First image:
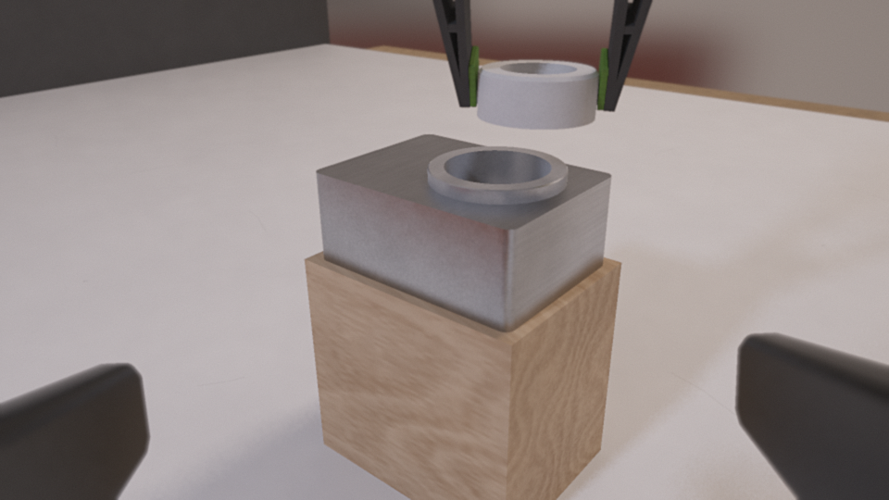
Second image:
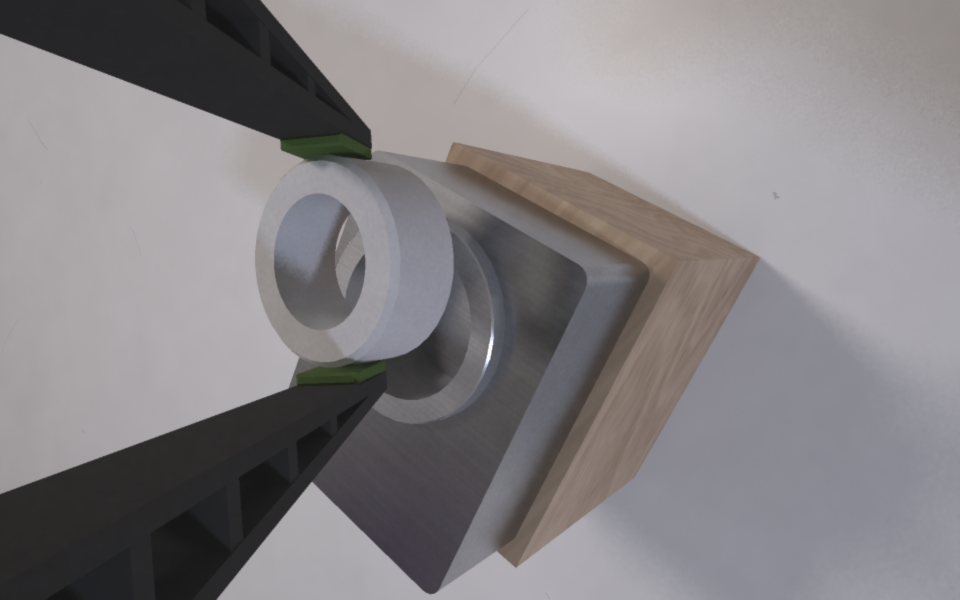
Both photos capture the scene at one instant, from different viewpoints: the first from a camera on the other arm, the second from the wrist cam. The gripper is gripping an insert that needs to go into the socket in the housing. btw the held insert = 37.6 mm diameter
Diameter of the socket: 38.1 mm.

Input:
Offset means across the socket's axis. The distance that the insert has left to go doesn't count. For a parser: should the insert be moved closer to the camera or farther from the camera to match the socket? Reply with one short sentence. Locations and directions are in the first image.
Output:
It should be moved farther from the camera.
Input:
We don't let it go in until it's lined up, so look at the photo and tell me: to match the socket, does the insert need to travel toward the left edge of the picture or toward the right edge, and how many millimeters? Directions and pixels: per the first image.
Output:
Toward the left edge, 12.2 mm
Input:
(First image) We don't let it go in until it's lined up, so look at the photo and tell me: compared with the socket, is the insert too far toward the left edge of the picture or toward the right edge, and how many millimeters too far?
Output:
Toward the right edge, 12.2 mm
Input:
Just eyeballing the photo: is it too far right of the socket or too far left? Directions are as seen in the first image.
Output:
It's too far right.
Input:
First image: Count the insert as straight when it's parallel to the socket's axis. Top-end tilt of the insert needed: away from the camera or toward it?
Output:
The top end needs tilting 2.0° toward the camera.
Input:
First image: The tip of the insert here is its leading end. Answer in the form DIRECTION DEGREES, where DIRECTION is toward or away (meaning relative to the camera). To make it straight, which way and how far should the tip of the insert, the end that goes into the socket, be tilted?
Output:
away 2.0
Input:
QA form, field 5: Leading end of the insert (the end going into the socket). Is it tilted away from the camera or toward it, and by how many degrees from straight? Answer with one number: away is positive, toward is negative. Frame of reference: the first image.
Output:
-2.0°
